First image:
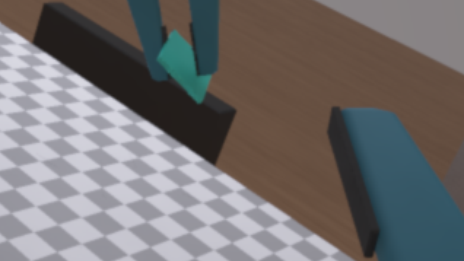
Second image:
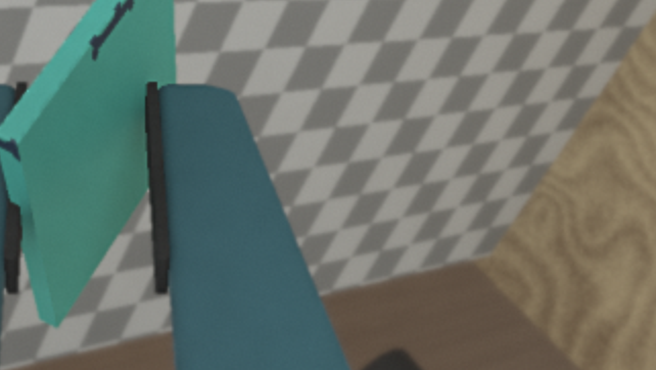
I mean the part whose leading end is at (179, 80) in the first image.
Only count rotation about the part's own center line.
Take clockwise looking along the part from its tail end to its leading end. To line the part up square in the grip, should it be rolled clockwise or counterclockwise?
counterclockwise
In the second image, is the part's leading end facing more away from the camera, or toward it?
away
